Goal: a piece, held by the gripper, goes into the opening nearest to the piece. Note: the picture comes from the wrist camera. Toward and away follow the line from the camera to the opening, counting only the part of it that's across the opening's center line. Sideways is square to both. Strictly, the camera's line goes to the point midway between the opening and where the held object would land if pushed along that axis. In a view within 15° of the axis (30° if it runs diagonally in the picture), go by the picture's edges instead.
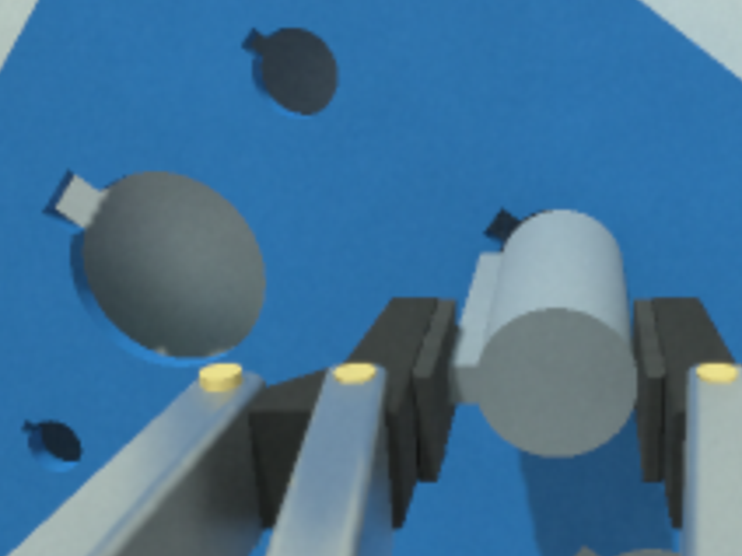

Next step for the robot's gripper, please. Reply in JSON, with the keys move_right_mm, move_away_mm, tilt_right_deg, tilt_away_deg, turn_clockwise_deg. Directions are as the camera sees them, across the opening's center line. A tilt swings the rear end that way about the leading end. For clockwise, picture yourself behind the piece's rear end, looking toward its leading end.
{"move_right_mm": -0.7, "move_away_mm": 0.7, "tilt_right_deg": -6, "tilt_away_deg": -1, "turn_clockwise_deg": 37}
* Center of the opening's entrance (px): [557, 269]
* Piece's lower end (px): [561, 269]
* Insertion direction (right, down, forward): [0.09, -0.28, 0.96]
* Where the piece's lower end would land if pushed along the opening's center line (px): [562, 267]
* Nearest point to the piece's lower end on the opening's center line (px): [556, 271]
